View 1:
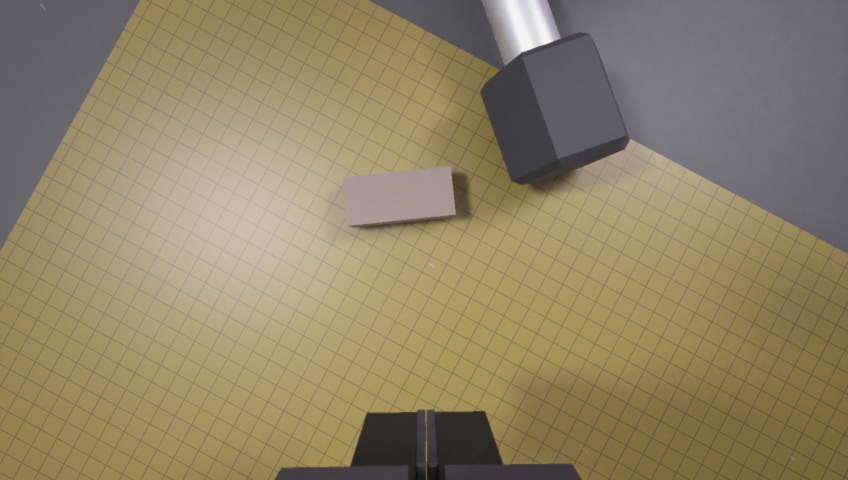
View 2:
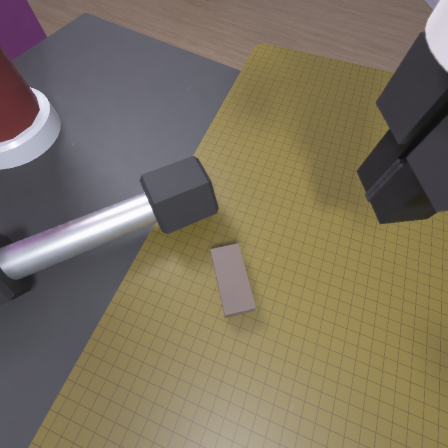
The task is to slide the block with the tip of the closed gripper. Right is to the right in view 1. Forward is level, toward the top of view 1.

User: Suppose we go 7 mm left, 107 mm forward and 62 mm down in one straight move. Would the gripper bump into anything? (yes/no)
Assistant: no
